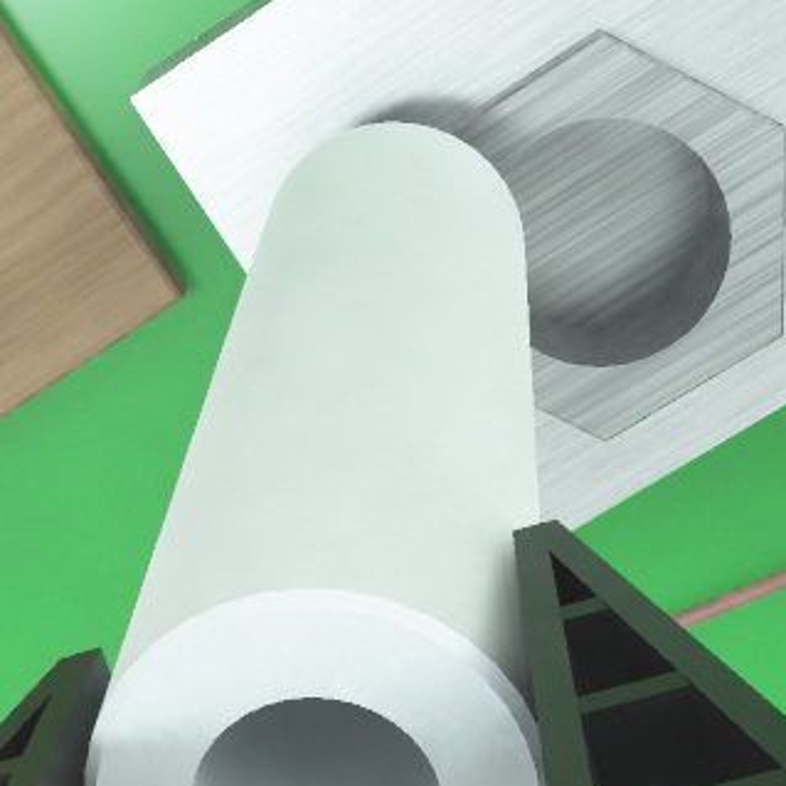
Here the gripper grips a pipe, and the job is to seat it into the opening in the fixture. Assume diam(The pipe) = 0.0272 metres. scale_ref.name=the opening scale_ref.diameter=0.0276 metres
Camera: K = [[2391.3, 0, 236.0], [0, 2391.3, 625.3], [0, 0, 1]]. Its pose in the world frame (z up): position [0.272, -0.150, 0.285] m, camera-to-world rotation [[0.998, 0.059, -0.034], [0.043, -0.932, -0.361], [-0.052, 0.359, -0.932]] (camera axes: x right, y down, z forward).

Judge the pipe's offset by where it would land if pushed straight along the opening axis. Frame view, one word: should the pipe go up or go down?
down
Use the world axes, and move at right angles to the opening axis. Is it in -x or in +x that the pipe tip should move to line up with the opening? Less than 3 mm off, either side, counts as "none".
+x
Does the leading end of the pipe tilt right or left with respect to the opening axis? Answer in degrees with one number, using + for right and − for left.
2
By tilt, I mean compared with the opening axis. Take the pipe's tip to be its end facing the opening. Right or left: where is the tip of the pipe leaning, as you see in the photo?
right
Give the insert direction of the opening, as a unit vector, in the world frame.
[0.00, 0.00, -1.00]
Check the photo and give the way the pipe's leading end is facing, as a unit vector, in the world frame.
[0.04, 0.05, -1.00]
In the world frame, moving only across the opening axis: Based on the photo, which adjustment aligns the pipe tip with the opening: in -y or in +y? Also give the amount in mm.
-y, 1 mm
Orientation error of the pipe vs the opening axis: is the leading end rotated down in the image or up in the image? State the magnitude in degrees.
Up, 3°
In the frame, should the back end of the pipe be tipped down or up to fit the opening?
up
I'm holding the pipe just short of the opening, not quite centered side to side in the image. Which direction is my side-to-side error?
Leftward.
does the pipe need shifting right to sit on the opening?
yes
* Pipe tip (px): x=393, y=252
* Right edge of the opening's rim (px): x=730, y=245
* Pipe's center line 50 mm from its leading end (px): x=371, y=406
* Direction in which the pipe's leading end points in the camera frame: [0.10, -0.40, 0.91]
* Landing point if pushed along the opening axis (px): x=391, y=225
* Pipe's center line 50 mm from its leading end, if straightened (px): x=398, y=378
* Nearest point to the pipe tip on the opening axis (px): x=616, y=273
